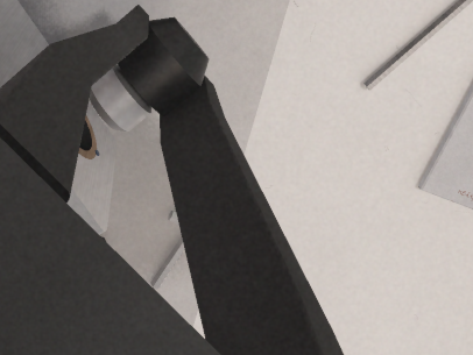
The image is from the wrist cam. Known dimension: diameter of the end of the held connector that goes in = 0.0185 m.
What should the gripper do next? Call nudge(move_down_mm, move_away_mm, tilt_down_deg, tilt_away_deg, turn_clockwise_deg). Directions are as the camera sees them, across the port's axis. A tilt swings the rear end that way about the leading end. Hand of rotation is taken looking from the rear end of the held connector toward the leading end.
nudge(-2.0, 1.5, 9, -5, 0)
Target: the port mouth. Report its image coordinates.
(74, 121)
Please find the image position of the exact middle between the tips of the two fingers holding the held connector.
(154, 64)
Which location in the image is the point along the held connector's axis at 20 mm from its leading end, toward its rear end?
(153, 69)
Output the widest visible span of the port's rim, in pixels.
63 px
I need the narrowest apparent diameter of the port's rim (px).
23 px
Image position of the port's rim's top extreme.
(59, 94)
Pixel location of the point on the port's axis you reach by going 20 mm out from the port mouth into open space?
(129, 88)
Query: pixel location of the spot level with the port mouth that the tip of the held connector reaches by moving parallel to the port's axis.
(76, 128)
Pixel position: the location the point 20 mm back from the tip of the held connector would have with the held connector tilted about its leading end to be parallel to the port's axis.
(159, 78)
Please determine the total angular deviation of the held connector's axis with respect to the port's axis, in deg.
10°
